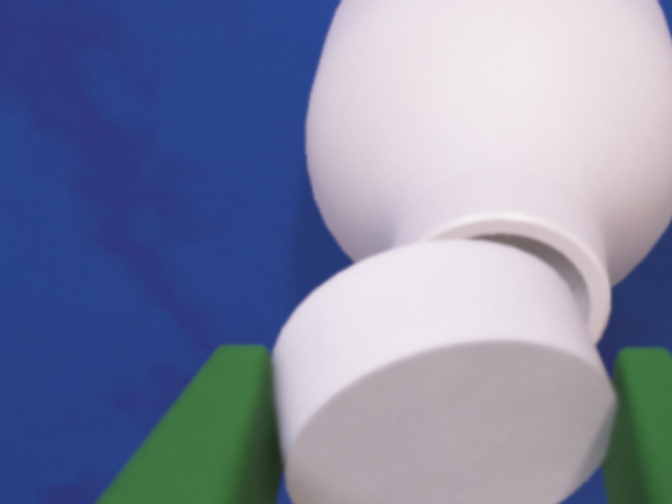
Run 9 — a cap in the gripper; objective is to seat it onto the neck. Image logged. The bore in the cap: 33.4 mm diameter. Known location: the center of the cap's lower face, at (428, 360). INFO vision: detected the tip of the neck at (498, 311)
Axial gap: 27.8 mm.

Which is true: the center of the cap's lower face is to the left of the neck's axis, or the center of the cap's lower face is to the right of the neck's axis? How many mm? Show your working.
Leading end at (428, 360), neck at (498, 311)
Gap along the axis ≈ 27.8 mm
Pushed straight on, it lands at (437, 226)
Its miss has a component of 62.9 px to the left
Scale that way ≈ 7.05 px/mm
Offset = 62.9 / 7.05 = 8.9 mm
=> 8.9 mm left
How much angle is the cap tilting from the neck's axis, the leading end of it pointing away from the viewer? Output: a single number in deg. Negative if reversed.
-7
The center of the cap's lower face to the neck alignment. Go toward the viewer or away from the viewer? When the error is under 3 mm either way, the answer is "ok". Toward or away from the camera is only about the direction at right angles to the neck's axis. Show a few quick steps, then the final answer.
Leading end at (428, 360), neck at (498, 311)
Gap along the axis ≈ 27.8 mm
Pushed straight on, it lands at (437, 226)
Its miss has a component of 82.7 px toward the viewer
Scale that way ≈ 5.8 px/mm
Offset = 82.7 / 5.8 = 14.3 mm
=> away
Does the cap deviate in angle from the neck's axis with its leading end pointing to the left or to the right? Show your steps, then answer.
Leading end at (428, 360)
10 mm back along its center line: (446, 426)
If it were straight, that would be at (424, 419)
The difference has a component of 22.2 px to the right
At about 9.06 px/mm, that's 22.2 / 9.06 = 2.5 mm
Its rear end leans asin(2.5 / 10) = 14° that way, so its leading end points to the left
=> left
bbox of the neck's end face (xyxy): [391, 219, 606, 389]
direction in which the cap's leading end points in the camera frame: [-0.22, -0.78, 0.59]
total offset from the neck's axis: 16.8 mm
